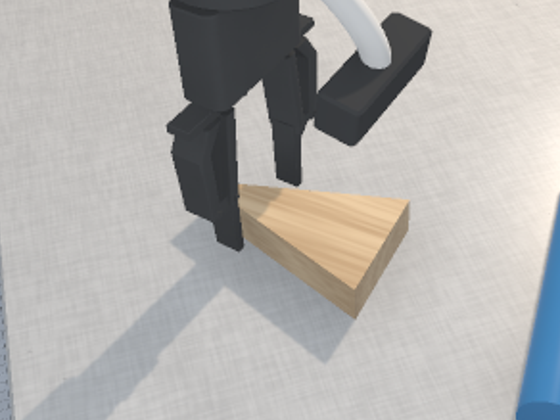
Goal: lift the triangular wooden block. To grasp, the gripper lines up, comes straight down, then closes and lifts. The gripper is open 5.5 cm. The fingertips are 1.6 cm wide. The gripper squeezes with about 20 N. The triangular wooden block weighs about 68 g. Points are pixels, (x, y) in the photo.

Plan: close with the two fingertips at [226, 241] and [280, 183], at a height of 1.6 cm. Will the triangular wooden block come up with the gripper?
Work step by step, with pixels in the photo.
Way in: clear.
The fingers overlap it by 1.0 cm from their tips.
Width at the pads: 2.6 cm
Once gripped, the pads press on it about 15° from head-on.
Weight: about 68 g
Center of mass: [320, 236], 4.2 cm horizontally from the middle of where it's gripped
The pads can hold that.
Answer: Yes.
